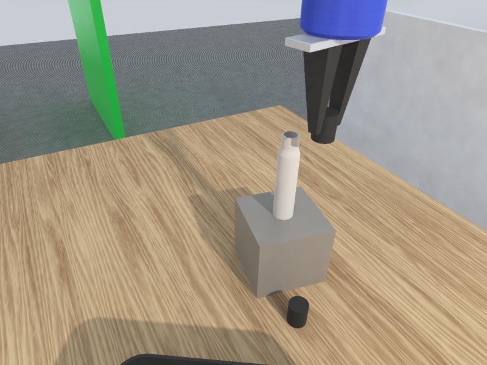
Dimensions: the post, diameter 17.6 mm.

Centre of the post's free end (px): (290, 134)
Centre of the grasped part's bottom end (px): (322, 138)
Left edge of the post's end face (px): (282, 133)
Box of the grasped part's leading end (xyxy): [310, 133, 334, 144]
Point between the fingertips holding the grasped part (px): (324, 129)
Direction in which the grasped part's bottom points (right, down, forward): [-0.02, 0.82, 0.57]
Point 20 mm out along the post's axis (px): (292, 115)
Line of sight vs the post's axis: 63.7°
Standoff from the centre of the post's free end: 11 mm
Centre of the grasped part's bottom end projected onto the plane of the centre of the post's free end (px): (320, 148)
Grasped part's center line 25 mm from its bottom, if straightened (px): (326, 112)
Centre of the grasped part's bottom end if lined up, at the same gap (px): (291, 124)

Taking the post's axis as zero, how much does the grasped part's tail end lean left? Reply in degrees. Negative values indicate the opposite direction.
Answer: 0.0

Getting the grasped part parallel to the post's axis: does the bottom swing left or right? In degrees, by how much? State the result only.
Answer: 0.0°

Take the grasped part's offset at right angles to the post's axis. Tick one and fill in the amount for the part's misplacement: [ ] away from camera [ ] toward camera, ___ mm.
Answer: Toward camera, 23 mm

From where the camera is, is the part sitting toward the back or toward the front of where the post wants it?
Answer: front
